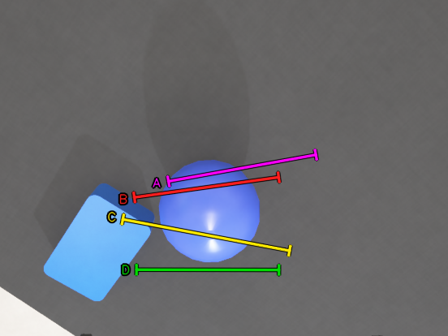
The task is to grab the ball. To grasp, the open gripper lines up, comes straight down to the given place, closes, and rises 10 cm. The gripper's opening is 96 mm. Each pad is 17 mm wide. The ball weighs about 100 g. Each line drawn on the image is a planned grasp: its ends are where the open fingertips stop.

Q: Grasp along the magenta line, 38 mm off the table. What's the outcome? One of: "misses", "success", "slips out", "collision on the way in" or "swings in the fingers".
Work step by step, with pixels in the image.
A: Open fingertips: [168, 181] and [315, 154]
Way in: a finger hits the ball at [169, 199].
Answer: collision on the way in
